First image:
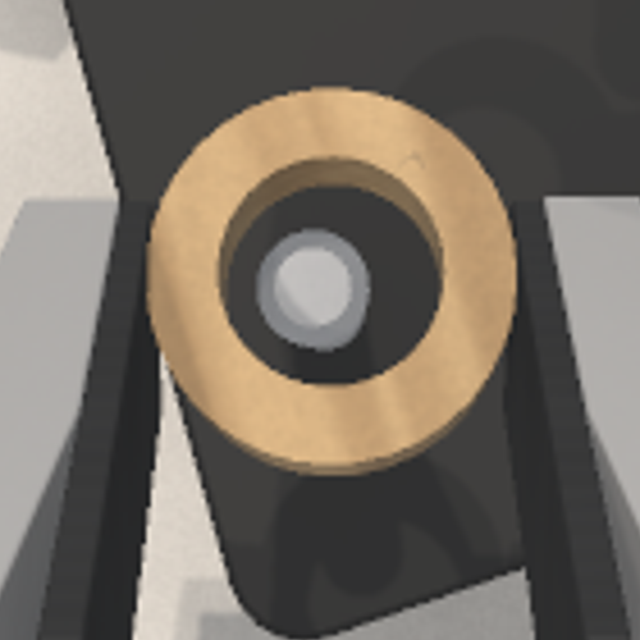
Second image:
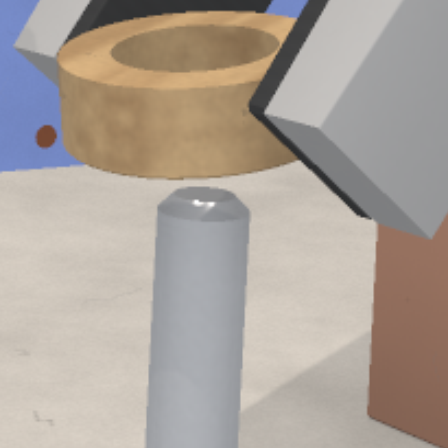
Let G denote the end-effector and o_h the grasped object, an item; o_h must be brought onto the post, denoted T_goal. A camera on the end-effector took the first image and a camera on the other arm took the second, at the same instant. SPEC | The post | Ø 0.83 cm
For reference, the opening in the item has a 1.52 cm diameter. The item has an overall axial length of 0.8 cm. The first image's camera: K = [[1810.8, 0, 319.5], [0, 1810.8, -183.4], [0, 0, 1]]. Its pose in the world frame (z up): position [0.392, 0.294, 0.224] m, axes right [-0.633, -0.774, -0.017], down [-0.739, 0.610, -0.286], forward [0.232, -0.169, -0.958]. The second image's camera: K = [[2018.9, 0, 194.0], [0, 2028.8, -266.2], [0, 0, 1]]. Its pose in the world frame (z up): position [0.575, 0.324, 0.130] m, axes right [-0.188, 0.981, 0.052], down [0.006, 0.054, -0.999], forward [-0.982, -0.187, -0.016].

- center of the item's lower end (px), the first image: x=333, y=290
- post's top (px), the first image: x=312, y=287
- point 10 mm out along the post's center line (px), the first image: x=309, y=281
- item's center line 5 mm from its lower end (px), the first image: x=331, y=277
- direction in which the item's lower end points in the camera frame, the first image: [0.03, 0.43, 0.90]
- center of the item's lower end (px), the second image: x=199, y=133
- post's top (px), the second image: x=204, y=194
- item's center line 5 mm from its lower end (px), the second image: x=196, y=79
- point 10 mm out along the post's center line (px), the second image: x=210, y=82
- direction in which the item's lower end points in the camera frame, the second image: [0.05, 0.99, 0.12]
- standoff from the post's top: 5.1 mm
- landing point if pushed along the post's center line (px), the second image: x=197, y=189
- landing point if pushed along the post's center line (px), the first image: x=334, y=293
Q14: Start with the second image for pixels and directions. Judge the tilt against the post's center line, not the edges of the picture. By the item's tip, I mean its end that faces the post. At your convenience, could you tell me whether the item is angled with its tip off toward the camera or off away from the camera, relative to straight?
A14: Away
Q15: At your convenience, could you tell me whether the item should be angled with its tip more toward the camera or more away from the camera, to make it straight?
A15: Toward
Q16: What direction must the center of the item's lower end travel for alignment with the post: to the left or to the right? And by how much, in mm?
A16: right, 0.7 mm
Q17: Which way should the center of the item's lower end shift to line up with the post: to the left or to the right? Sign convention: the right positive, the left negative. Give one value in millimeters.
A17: 0.7
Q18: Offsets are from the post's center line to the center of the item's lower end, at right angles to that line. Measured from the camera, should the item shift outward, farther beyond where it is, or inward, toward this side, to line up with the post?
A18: Inward
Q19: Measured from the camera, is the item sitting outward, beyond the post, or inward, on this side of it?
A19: Outward
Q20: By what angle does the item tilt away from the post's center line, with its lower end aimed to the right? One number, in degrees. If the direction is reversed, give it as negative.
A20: 6
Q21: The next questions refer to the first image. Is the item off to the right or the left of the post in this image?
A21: The right
